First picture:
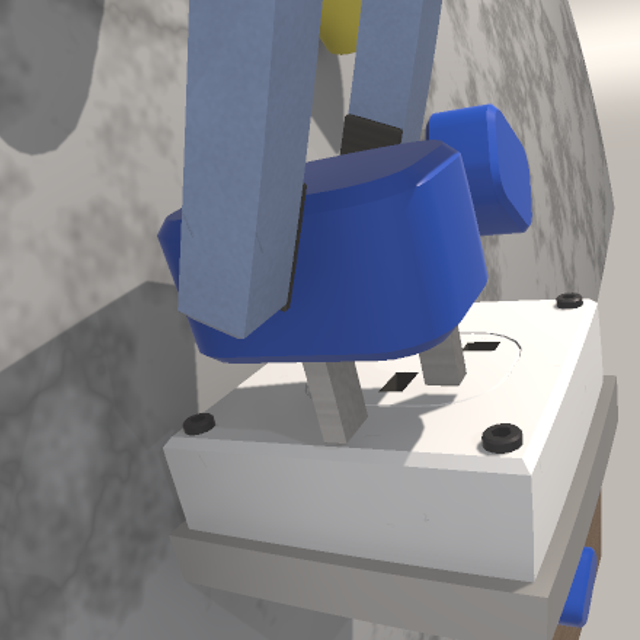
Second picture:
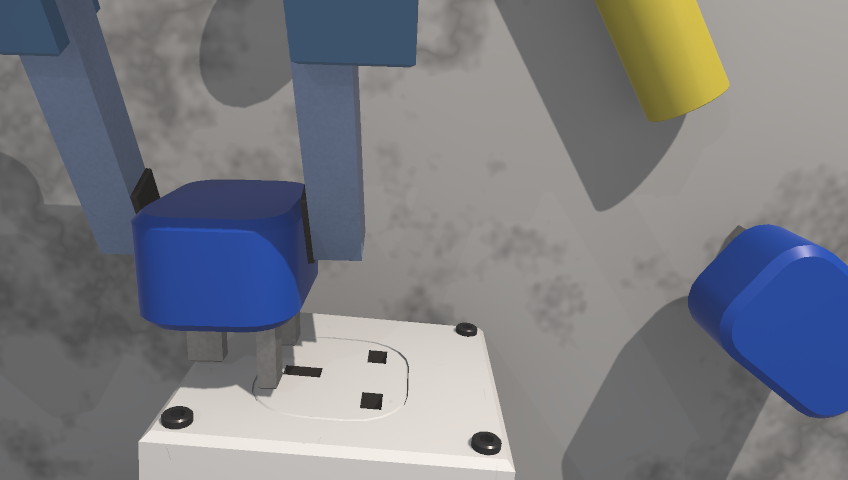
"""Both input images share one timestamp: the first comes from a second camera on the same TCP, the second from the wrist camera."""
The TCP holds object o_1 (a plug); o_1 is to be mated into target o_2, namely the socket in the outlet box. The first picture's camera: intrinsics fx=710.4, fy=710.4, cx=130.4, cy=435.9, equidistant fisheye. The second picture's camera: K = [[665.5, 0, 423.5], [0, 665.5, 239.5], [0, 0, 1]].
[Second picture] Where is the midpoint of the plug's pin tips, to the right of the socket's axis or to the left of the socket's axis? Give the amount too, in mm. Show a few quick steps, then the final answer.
Leading end at [240, 359], socket at [334, 373]
Gap along the axis ≈ 1.8 mm
Pushed straight in, it lands at [240, 366]
Its miss has a component of 94.7 px to the left
Scale that way ≈ 4.32 px/mm
Offset = 94.7 / 4.32 = 21.9 mm
Answer: 21.9 mm left

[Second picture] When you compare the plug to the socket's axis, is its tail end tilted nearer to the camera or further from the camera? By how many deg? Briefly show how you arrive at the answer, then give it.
If it were straight, the plug would be seen about 63° from end-on
It's seen about 65° from end-on
Its tail end leans 65 - 63 = 2° further from the camera, so its leading end points nearer to the camera
Answer: 2 degrees further
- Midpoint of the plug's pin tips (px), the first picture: [366, 408]
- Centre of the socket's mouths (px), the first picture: [413, 365]
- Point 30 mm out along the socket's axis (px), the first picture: [381, 210]
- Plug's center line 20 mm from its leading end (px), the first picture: [337, 294]
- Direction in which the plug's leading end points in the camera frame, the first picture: [0.35, 0.85, 0.39]
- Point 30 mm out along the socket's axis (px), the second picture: [343, 253]
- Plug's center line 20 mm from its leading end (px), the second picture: [236, 278]
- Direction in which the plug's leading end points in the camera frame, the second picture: [-0.03, 0.96, 0.27]
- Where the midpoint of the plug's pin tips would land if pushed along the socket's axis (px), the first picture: [368, 418]
